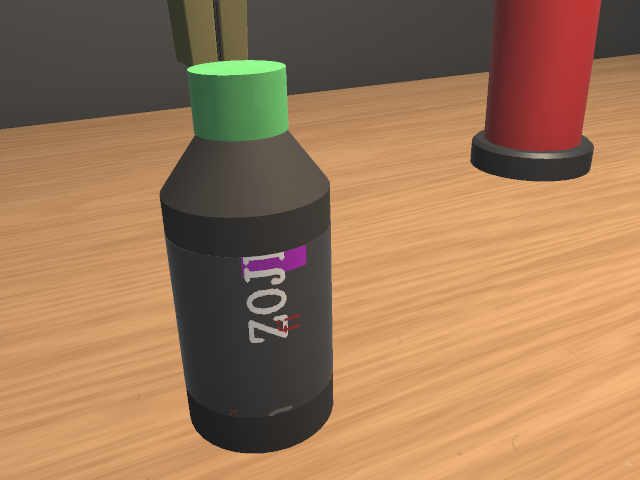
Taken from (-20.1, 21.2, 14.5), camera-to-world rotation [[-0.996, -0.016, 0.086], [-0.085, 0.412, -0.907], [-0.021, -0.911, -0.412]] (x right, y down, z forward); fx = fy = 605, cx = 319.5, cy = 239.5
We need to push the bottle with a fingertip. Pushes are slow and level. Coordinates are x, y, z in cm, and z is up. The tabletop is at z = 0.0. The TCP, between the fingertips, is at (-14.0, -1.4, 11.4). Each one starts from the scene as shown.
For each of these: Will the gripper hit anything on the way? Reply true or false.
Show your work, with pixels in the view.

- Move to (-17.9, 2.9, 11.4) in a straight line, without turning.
Path of the gripper's tip: (211, 61) to (302, 81)
Height above the table: 11.4 cm to 11.4 cm
After 3.1 cm, a finger hits the bottle at (237, 60).
Answer: true

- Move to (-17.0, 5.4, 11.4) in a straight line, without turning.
Path of the gripper's tip: (211, 61) to (257, 98)
Height above the table: 11.4 cm to 11.4 cm
After 3.0 cm, a finger hits the bottle at (223, 61).
Answer: true

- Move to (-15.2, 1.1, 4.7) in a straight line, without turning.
Path of the gripper's tip: (211, 61) to (241, 255)
Height above the table: 11.4 cm to 4.7 cm
After 4.4 cm, a finger hits the bottle at (221, 164).
Answer: true
